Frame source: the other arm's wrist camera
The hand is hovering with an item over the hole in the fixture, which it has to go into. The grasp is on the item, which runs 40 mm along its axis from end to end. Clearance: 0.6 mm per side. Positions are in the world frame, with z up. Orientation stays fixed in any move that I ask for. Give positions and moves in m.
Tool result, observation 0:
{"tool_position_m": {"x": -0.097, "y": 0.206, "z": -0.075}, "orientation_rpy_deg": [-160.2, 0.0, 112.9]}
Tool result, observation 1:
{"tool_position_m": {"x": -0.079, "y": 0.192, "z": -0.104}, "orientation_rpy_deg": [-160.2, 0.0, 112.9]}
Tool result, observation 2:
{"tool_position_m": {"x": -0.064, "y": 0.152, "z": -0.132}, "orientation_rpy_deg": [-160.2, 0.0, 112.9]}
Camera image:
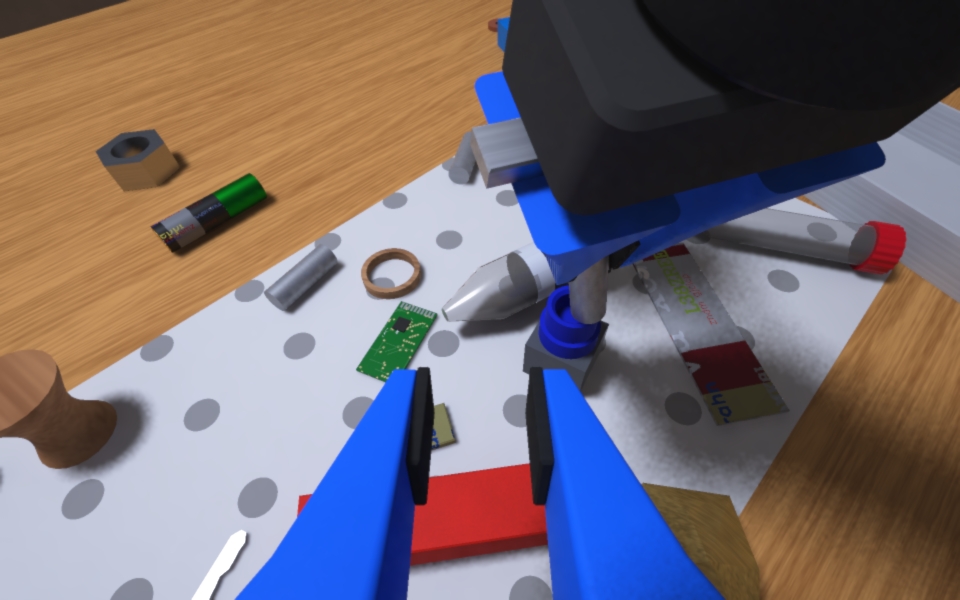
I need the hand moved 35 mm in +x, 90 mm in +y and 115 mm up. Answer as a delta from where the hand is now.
{"x": 0.035, "y": 0.090, "z": 0.115}
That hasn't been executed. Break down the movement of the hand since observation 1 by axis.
{"x": 0.015, "y": -0.040, "z": -0.028}
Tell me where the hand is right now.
{"x": -0.064, "y": 0.152, "z": -0.132}
